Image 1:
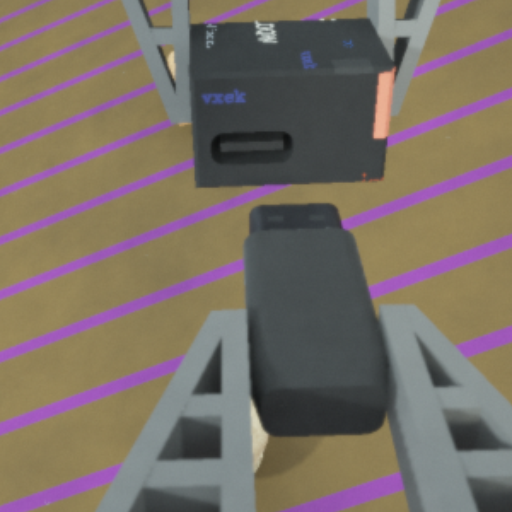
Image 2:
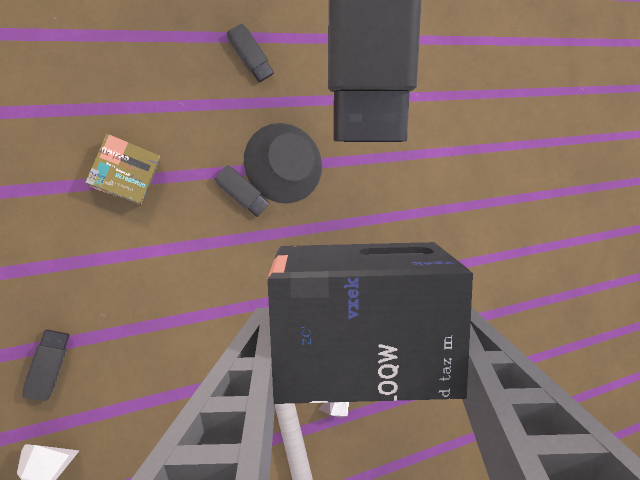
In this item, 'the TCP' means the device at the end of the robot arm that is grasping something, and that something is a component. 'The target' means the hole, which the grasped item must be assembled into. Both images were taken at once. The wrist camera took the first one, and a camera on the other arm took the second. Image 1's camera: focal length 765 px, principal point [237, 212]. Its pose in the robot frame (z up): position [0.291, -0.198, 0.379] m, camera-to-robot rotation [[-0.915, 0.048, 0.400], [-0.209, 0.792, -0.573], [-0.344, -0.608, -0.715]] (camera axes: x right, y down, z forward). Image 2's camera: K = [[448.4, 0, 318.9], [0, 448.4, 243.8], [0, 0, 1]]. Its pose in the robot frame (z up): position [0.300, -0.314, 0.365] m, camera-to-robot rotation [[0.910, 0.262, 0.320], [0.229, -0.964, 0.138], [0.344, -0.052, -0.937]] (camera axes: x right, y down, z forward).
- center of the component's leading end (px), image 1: [293, 219]
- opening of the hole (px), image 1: [252, 148]
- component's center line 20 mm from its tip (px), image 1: [304, 288]
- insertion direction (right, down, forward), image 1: [-0.04, -0.56, 0.83]
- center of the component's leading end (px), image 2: [369, 141]
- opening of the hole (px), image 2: [396, 251]
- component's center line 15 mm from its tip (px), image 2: [372, 67]
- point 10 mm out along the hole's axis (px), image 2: [396, 207]
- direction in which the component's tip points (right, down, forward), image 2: [0.00, 0.97, 0.26]
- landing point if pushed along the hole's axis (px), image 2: [369, 250]
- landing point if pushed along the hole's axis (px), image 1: [281, 151]

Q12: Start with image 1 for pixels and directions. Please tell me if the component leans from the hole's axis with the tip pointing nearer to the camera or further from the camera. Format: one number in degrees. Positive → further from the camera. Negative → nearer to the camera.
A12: 3

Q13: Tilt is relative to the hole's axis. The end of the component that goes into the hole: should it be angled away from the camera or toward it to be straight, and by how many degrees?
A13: Toward the camera, 3°

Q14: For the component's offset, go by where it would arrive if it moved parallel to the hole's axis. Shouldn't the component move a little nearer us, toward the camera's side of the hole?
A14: Yes

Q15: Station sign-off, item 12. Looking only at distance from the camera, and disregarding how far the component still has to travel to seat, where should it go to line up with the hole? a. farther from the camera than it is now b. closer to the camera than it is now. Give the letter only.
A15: b

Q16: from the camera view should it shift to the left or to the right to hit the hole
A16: to the left

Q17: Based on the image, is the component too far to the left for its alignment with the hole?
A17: No

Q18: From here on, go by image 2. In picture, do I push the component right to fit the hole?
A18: Yes

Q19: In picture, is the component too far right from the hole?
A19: No
